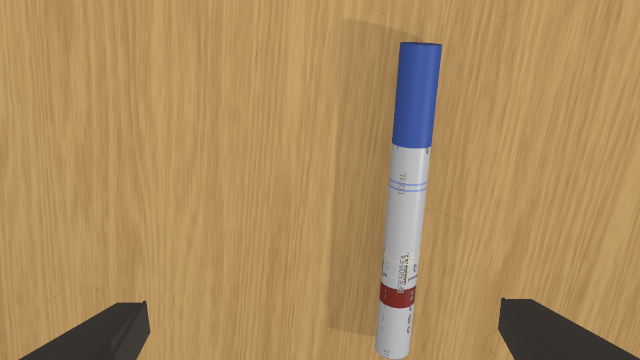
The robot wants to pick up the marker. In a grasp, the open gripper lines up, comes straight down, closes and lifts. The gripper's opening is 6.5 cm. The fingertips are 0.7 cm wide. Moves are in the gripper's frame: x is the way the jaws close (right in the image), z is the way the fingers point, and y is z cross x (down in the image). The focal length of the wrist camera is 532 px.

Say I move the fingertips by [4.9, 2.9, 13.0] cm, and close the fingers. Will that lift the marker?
Yes.
